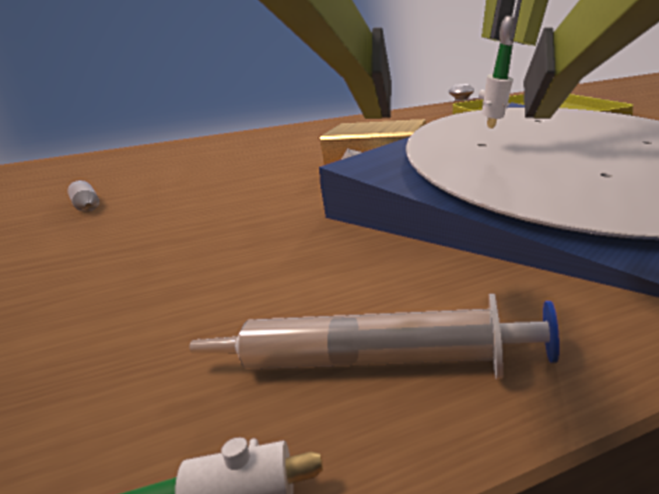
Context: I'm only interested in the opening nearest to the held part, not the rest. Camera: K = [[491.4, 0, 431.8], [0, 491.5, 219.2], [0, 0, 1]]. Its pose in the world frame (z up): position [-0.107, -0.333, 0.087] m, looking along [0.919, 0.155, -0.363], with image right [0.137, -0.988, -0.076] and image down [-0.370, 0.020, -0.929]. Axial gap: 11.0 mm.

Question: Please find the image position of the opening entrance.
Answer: (482, 144)
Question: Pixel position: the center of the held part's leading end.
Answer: (490, 127)
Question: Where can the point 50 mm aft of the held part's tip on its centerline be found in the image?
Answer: (509, 25)
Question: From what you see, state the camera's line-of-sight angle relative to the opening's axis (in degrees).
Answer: 73°
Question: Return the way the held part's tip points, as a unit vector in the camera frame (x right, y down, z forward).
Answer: [-0.12, 0.86, 0.50]
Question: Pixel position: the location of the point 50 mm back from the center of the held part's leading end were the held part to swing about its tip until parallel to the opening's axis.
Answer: (499, 23)
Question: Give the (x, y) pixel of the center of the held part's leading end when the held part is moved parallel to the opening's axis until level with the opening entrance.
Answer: (488, 147)
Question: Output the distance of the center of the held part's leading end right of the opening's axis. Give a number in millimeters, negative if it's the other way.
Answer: 3.6
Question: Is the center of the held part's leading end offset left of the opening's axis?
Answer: No
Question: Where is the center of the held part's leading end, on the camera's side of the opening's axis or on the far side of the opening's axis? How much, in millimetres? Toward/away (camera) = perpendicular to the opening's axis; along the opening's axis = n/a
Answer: Can't tell exactly from this view: probably between 8.0 mm to the camera's side and 3.0 mm to the far side. I'd look again from closer, or from another side.
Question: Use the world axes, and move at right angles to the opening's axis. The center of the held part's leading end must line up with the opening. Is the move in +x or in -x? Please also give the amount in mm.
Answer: Can't tell exactly from this view: probably between 1.0 mm -x and 10.0 mm +x. I'd look again from closer, or from another side.
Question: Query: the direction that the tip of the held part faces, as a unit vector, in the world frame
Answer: [0.13, 0.21, -0.97]
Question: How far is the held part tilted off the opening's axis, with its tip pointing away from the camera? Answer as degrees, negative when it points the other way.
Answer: 4
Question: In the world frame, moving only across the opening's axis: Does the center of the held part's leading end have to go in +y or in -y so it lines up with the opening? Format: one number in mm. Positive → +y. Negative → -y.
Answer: 3.7
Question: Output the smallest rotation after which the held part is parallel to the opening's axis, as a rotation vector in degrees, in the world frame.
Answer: [-5, 4, 0]
